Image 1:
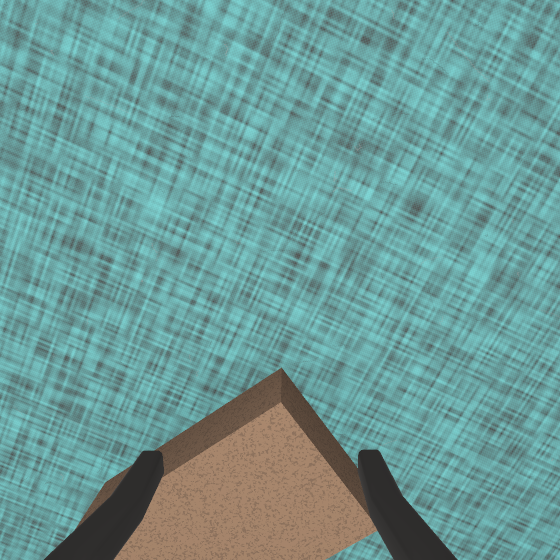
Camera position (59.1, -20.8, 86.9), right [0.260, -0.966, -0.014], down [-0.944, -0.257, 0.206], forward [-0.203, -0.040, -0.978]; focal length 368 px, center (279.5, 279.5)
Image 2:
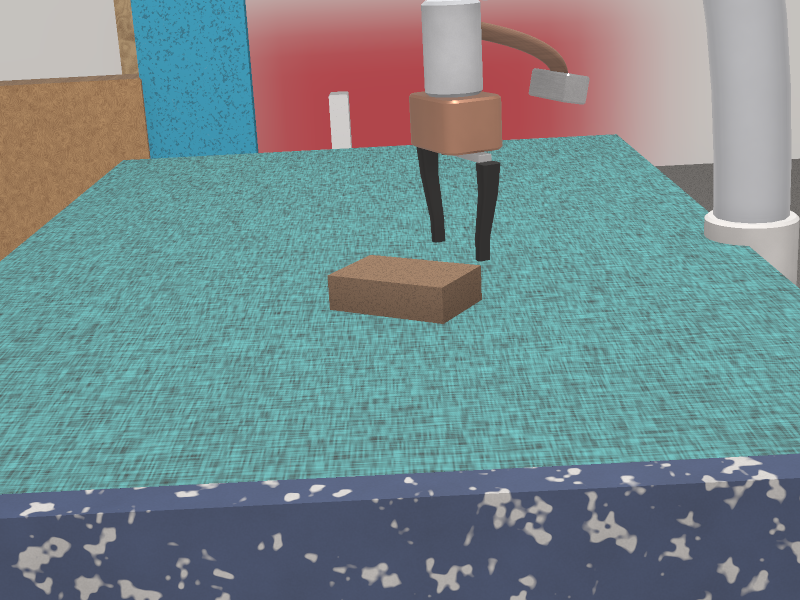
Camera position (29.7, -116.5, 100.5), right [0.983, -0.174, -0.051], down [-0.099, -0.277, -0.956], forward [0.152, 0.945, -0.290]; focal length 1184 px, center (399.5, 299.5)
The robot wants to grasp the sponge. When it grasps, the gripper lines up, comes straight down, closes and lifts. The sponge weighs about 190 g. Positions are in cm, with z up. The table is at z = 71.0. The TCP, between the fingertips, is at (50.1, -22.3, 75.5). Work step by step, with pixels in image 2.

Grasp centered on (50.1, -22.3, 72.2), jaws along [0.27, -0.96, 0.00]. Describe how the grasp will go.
Open fingertips: (442, 278) and (481, 297)
Their height above the table: 1.2 cm
Way in: clear.
The fingers overlap it by 1.9 cm from their tips.
They meet a corner or a slope.
That's too steep for friction to hold.
Answer: It slips out as the fingers close.
